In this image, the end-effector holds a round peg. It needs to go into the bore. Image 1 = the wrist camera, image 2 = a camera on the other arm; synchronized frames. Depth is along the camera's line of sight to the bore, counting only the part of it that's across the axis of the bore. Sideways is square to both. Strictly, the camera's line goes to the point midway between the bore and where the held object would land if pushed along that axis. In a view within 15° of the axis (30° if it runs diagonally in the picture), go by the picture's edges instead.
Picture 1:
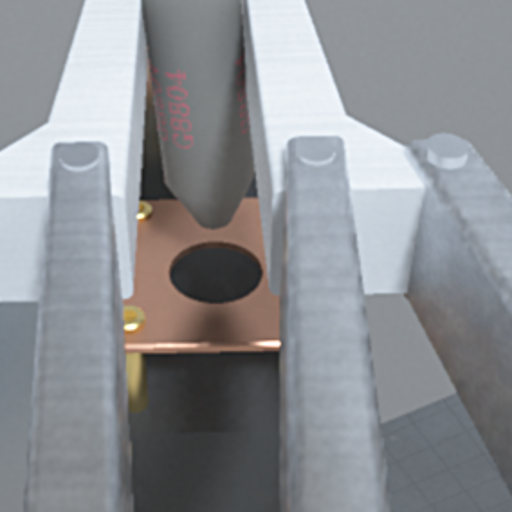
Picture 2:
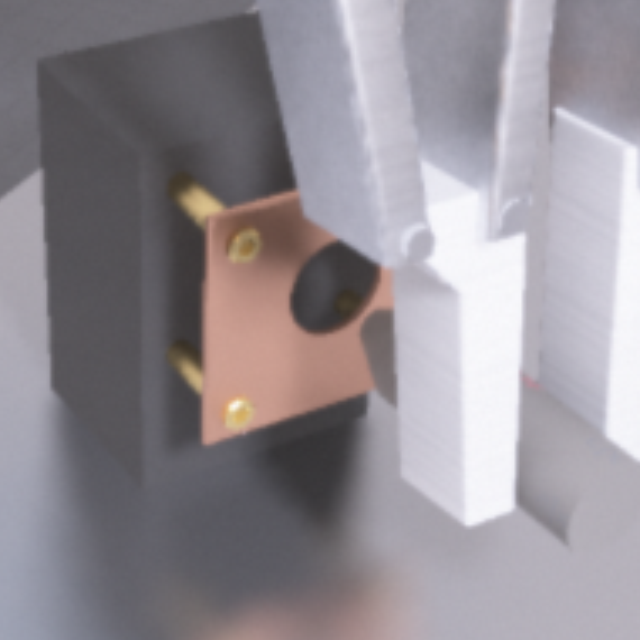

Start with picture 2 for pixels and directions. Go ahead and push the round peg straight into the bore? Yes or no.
No. Tilt the round peg's rear end 3° down in the image and 3° closer to the camera, pivoting on its leading end. Then slide it straight in.
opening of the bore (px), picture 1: [215, 271]
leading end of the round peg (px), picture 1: [214, 218]
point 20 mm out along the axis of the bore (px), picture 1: [214, 182]
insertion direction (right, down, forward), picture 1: [0.03, 0.91, 0.42]
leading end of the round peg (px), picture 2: [375, 326]
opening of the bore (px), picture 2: [336, 286]
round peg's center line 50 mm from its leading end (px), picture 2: [585, 490]
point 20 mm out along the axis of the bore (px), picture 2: [405, 349]
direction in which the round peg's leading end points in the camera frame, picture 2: [-0.62, -0.58, 0.53]
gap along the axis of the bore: 11.7 mm
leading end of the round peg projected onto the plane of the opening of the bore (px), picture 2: [335, 290]
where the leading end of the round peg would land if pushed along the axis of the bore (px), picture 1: [215, 268]
